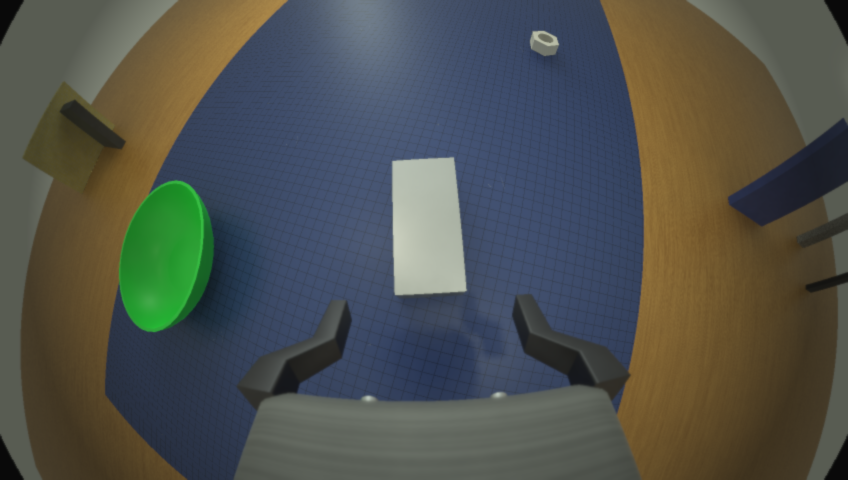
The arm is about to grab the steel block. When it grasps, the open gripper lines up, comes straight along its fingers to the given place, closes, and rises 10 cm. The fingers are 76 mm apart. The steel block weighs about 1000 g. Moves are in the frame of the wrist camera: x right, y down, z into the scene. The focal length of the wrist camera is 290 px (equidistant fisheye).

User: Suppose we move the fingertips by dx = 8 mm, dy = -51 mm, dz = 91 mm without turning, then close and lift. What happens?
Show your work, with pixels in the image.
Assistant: Open fingertips: (389, 216) and (488, 212)
Their height above the table: 11 mm
Way in: clear.
The fingers overlap it by 30 mm from their tips.
Width at the pads: 46 mm
Once gripped, the pads press on it head-on.
Weight: about 1000 g
Center of mass: (427, 227)
The pads can hold that.
Answer: It's held firmly, and lifts cleanly.

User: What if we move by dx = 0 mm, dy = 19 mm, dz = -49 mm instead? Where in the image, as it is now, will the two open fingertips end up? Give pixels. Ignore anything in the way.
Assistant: (317, 400) and (552, 393)

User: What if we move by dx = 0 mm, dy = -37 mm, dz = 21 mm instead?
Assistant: (358, 232) and (502, 227)

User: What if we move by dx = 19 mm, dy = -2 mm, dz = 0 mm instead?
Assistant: (391, 307) and (551, 298)

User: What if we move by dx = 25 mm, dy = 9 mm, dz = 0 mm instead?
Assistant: (403, 330) and (559, 320)
